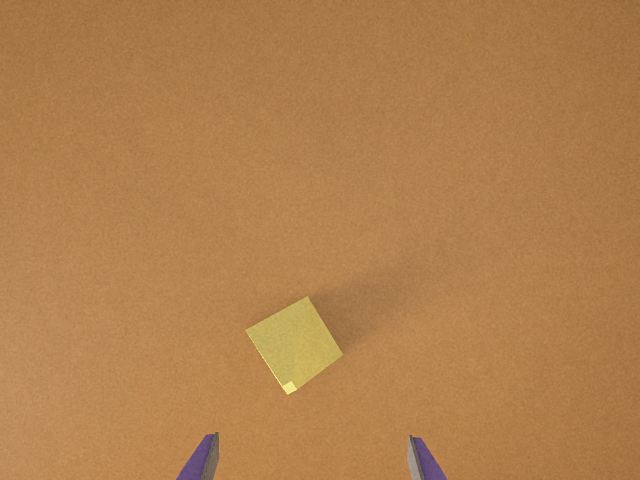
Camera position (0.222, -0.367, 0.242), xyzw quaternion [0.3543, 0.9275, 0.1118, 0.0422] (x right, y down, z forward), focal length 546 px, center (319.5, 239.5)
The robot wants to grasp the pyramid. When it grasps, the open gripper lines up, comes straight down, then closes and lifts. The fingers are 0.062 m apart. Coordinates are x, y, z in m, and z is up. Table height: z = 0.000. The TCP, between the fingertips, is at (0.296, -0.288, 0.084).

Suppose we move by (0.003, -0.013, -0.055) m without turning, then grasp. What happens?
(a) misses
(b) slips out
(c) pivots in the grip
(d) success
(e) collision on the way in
b
